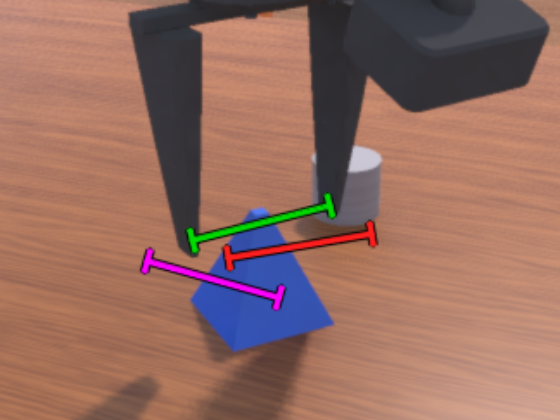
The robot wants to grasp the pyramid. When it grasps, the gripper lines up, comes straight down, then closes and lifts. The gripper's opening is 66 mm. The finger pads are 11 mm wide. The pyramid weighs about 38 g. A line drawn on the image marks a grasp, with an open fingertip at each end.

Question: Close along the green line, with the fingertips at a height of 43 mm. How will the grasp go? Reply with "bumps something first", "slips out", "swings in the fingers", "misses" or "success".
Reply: success
